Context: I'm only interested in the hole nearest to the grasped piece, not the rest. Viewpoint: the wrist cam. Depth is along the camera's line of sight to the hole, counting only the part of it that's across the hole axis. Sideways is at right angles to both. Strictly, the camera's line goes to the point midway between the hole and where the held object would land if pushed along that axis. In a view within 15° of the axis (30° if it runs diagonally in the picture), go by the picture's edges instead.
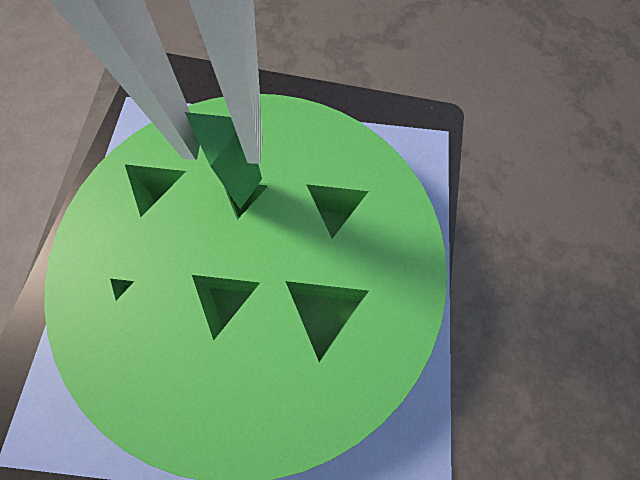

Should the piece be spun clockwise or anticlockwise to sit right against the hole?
clockwise

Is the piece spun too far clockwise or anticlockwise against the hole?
anticlockwise

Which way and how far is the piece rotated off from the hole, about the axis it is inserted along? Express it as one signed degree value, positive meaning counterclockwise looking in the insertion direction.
+3°

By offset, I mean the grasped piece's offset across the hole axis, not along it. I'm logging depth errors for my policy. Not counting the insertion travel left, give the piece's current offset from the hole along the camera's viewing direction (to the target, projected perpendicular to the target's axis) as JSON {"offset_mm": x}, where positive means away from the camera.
{"offset_mm": 2}

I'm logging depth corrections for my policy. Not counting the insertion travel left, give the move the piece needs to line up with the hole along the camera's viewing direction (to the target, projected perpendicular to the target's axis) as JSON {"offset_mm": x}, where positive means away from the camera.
{"offset_mm": -2}

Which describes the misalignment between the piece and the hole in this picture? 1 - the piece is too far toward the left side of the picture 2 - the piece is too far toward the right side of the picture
2

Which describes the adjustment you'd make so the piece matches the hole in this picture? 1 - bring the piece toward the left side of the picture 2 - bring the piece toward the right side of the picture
1

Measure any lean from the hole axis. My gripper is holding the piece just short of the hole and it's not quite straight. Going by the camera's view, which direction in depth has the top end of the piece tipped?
Toward the camera

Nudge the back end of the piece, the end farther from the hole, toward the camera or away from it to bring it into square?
Away from it
